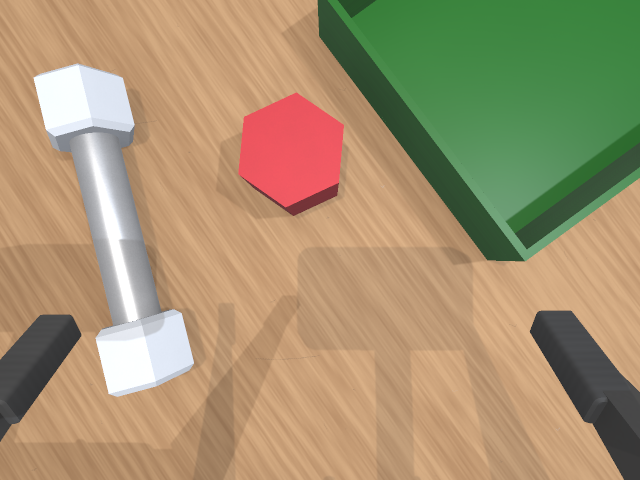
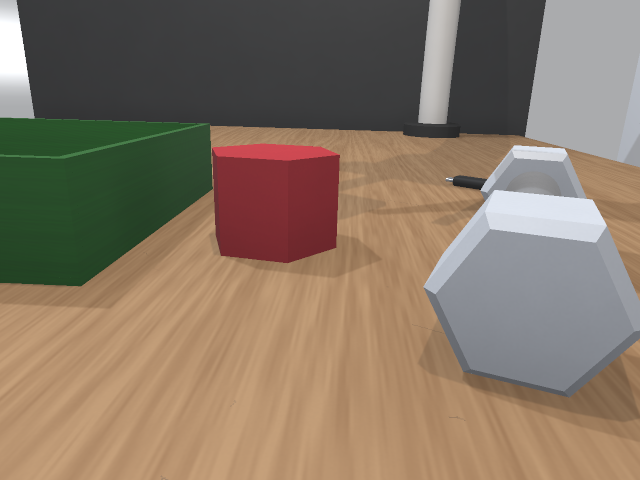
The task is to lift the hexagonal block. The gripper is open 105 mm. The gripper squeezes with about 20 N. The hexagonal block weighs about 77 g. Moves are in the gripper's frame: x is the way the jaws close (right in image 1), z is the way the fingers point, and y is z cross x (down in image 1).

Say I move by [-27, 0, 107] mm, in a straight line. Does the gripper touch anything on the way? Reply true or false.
false

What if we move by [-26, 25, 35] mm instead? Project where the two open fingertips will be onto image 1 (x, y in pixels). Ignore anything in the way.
[87, 304] and [389, 301]

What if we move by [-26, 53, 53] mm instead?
[132, 324] and [378, 322]
